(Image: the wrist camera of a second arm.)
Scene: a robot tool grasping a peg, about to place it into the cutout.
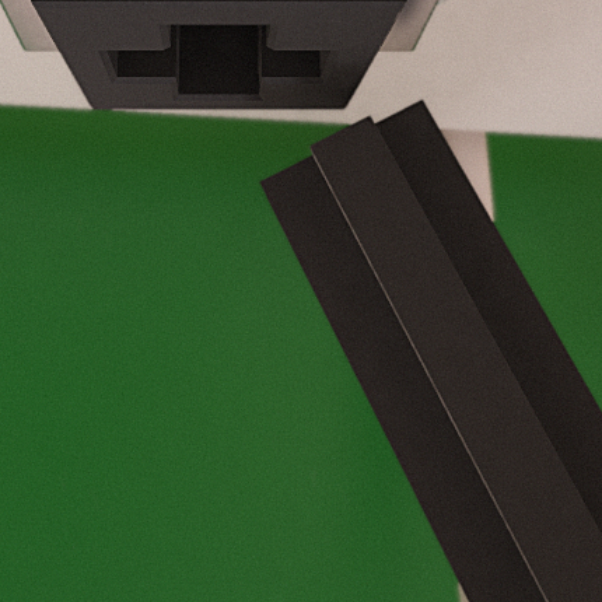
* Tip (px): [340, 145]
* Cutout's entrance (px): [218, 68]
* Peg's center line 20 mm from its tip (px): [441, 334]
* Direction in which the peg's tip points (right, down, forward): [-0.43, -0.87, 0.25]
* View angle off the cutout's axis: 71°
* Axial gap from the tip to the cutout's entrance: 6 mm
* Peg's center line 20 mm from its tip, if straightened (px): [349, 356]
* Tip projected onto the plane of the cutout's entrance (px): [338, 91]
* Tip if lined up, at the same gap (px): [218, 127]
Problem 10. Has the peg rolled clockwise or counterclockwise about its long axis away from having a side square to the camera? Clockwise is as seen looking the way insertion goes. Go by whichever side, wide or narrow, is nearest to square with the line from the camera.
Clockwise
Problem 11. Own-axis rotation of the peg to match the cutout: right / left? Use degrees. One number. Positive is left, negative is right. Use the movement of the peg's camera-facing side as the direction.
-10
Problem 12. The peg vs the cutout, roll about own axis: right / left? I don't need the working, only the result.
Left
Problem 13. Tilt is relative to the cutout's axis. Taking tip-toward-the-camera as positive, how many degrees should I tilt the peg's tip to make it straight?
-2 degrees
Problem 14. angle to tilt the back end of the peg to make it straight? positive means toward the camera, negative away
+2°
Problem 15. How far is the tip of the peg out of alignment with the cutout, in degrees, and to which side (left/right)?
25 degrees, left
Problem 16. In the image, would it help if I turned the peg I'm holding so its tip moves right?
Yes
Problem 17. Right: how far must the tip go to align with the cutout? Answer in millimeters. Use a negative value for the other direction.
-11
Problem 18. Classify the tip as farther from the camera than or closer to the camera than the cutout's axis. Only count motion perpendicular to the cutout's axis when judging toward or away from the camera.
Farther
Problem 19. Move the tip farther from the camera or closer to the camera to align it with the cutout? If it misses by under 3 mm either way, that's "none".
Closer
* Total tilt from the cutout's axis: 26°
